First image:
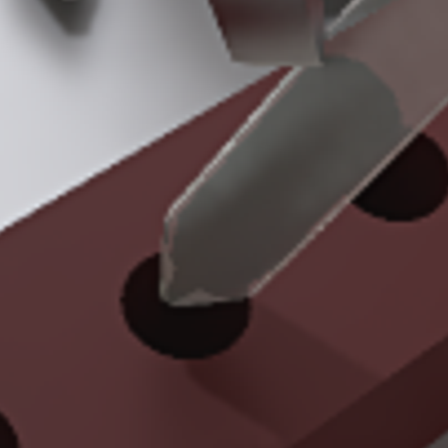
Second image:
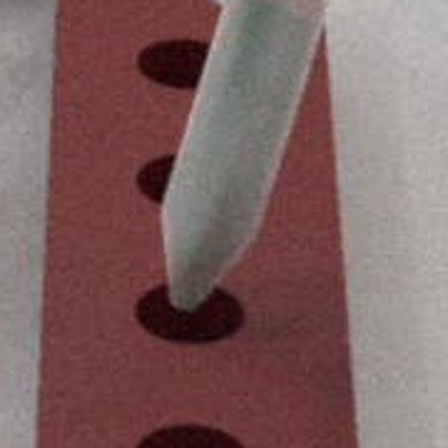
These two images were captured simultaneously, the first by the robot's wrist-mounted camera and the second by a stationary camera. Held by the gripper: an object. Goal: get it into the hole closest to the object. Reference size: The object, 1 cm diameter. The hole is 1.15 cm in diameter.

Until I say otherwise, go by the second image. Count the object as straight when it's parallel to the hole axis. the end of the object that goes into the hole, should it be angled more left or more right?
right
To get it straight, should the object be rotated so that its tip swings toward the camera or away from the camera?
Away from the camera
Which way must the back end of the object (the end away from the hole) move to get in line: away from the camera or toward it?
Toward it
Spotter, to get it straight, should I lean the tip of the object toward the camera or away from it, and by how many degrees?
Away from the camera, 16°
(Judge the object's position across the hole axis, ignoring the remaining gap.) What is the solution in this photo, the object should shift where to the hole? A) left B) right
B
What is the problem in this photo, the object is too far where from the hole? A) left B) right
A
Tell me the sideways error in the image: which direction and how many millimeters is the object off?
Left, 1 mm
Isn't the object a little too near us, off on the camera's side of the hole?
Yes
